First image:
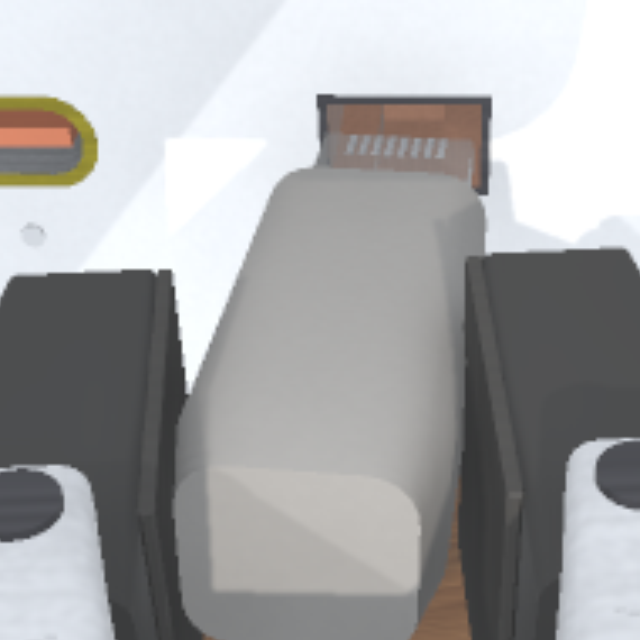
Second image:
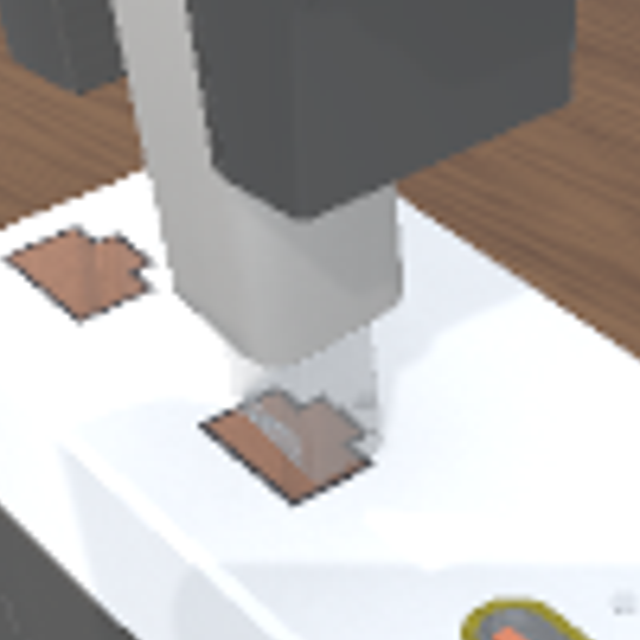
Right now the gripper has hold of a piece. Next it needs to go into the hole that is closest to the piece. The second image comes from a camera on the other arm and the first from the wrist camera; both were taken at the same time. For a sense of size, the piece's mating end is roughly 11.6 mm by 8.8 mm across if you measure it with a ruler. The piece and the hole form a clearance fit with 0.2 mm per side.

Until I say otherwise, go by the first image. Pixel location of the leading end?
(399, 175)

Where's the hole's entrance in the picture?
(404, 145)

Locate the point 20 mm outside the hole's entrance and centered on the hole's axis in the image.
(387, 290)

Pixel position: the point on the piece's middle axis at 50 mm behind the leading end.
(301, 548)

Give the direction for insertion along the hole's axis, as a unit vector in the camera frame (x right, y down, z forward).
[0.08, -0.71, 0.70]

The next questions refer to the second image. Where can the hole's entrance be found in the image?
(285, 444)

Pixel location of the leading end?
(308, 428)

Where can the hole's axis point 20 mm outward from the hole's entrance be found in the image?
(272, 238)

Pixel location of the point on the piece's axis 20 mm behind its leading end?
(279, 239)

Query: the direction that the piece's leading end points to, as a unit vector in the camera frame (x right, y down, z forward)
[0.06, 0.63, 0.77]

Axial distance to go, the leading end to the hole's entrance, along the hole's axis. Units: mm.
0.8 mm

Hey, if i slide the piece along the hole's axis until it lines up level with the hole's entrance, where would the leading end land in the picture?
(309, 436)

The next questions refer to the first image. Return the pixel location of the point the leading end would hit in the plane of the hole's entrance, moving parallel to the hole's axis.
(399, 170)

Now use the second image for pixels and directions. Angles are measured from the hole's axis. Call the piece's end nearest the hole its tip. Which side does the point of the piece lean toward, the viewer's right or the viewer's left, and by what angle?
The viewer's right, 4°

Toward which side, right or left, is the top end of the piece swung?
left

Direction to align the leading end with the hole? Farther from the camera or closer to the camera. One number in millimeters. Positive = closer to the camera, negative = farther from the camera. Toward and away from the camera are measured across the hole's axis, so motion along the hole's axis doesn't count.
0.9

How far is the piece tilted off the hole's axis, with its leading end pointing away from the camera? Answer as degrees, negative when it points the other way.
6

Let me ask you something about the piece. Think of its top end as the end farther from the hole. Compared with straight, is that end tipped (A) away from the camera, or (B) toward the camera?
B

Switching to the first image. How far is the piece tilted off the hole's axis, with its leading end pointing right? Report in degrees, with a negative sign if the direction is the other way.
3

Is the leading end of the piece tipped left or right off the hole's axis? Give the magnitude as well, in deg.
Right, 3 deg

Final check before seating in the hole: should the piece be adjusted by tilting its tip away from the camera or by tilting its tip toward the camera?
It should be adjusted by tilting its tip 6° toward the camera.
